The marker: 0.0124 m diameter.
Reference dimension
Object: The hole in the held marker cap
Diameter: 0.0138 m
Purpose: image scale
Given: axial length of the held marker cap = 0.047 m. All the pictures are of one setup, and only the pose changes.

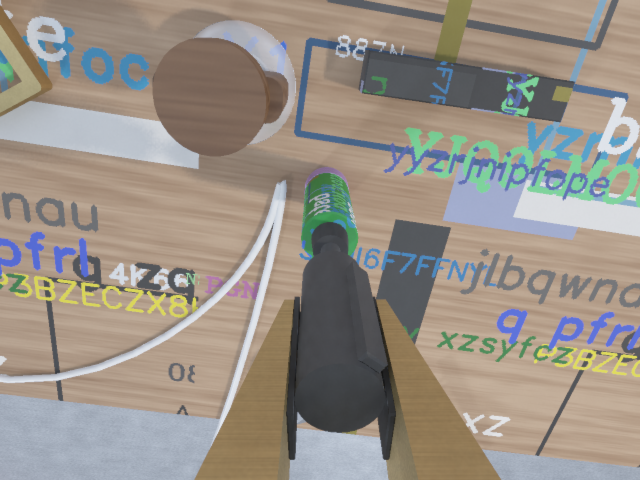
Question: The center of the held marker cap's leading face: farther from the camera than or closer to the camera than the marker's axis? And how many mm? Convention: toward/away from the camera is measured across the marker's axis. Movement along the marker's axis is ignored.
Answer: 0.0 mm
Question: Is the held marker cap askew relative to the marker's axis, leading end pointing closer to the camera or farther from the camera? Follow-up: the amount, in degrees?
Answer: 0°
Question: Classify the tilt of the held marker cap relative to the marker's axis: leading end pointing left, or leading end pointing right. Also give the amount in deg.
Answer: 0°
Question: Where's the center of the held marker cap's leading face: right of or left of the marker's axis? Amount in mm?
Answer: 0.0 mm

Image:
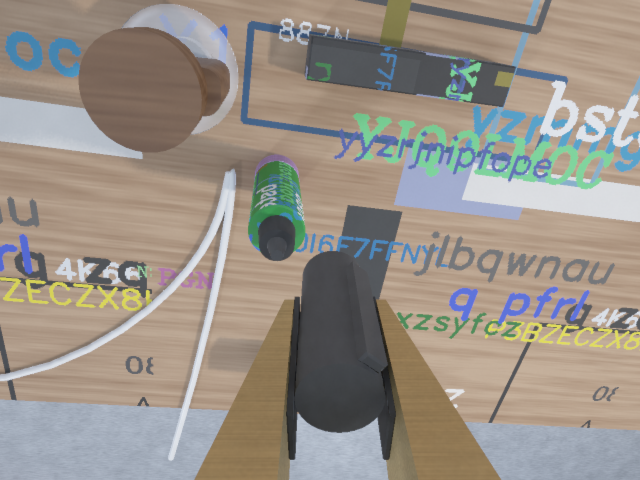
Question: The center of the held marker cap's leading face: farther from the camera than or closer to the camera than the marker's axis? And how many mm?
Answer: 2.1 mm farther
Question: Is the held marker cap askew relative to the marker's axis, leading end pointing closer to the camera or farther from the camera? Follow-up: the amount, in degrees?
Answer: 4° farther
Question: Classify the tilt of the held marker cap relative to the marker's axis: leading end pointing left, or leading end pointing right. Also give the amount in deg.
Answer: 4° right
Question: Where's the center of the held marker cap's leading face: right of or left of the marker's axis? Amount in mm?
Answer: 15.2 mm right

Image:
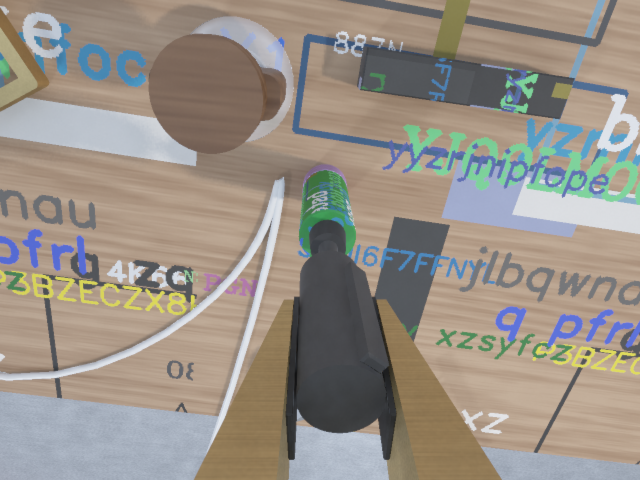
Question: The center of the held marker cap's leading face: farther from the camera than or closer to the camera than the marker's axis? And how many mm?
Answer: 0.6 mm farther
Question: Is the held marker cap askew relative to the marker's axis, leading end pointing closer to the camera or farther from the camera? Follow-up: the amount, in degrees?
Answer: 0°
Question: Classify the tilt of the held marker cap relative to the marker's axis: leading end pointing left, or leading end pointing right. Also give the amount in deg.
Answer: 1° left
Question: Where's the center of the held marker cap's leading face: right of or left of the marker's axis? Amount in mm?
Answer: 0.0 mm

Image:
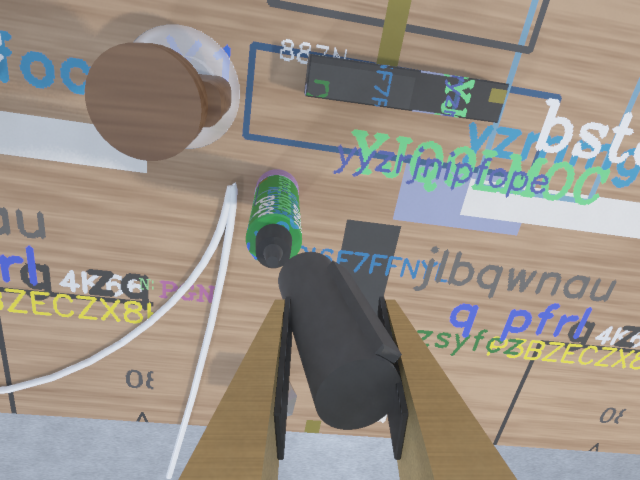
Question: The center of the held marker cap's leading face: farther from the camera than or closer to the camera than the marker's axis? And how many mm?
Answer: 1.2 mm closer
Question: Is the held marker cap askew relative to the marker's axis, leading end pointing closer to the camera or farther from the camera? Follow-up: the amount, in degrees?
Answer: 1° farther
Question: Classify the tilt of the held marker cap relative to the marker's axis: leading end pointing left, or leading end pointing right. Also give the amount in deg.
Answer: 9° left
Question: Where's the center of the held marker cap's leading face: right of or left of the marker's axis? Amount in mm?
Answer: 10.0 mm right

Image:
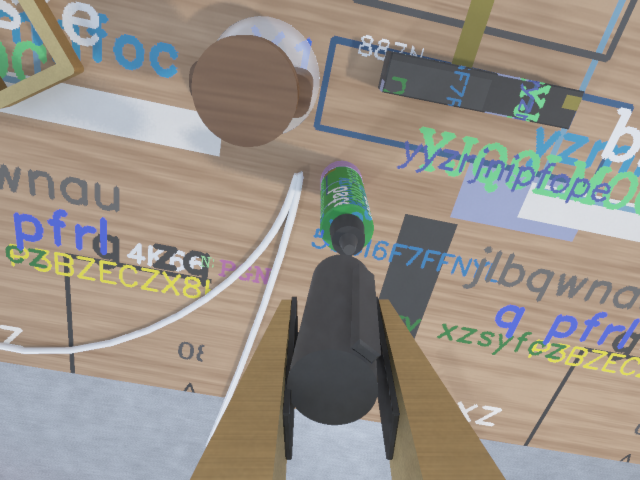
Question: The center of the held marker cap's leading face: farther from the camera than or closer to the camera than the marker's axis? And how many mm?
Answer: 0.4 mm closer
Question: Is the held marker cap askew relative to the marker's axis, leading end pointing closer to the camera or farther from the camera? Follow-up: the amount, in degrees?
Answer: 6° farther
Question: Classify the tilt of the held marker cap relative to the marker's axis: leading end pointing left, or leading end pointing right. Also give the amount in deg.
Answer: 4° right
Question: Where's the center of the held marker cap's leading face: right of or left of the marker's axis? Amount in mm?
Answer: 3.3 mm left

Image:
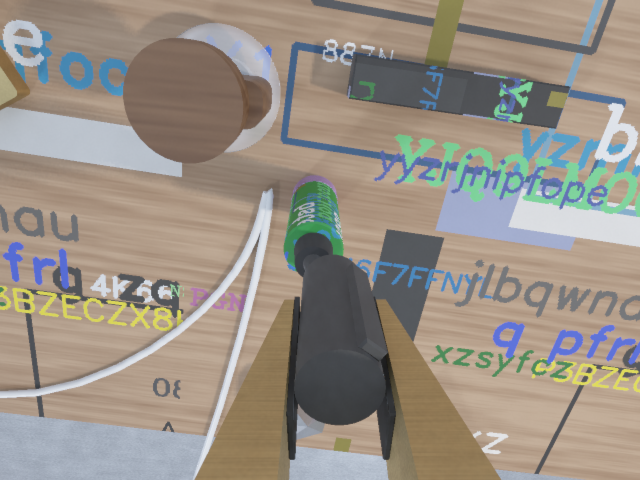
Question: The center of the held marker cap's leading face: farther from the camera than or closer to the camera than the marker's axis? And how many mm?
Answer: 1.6 mm farther
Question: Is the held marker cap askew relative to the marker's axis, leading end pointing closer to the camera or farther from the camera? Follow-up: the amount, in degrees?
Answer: 3° farther
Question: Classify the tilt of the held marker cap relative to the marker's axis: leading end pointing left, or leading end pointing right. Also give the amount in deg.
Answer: 0°
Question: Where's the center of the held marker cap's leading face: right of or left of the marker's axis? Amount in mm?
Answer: 5.3 mm right

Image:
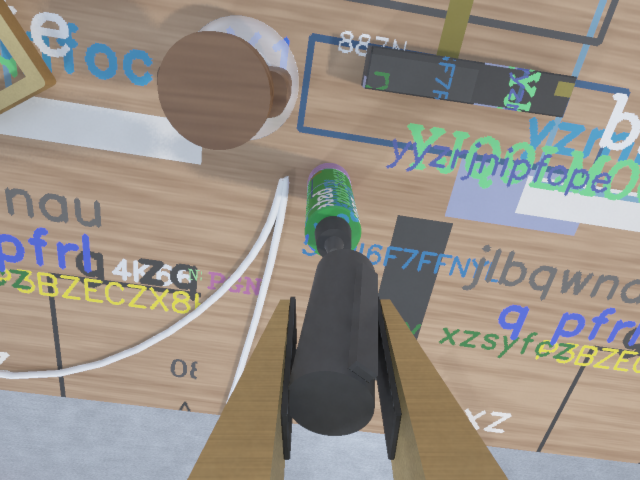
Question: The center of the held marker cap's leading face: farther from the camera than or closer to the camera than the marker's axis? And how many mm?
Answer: 1.0 mm farther
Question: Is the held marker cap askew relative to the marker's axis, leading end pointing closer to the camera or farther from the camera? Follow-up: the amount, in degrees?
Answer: 2° closer
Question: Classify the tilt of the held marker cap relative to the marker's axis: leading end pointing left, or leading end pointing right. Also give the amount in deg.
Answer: 7° right
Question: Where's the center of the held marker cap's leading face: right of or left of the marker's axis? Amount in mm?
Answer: 2.5 mm right

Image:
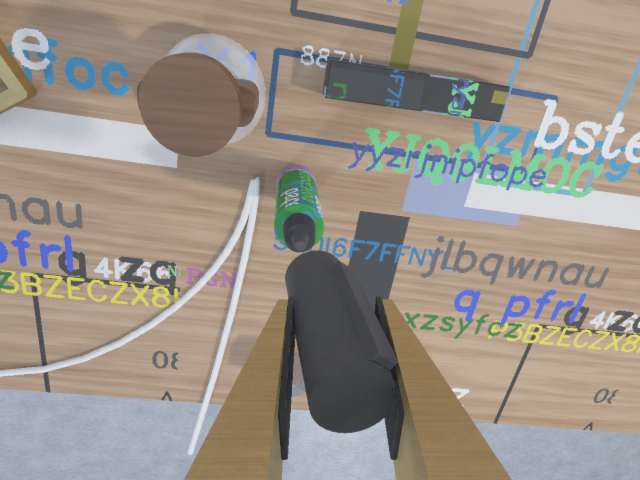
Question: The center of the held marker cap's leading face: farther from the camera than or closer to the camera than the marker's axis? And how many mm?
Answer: 4.4 mm closer
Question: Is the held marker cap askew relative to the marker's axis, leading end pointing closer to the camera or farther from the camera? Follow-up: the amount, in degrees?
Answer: 1° closer
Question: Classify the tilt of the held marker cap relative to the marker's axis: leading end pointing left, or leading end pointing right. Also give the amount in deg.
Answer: 5° left
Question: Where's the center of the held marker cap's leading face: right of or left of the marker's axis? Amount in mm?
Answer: 3.5 mm right
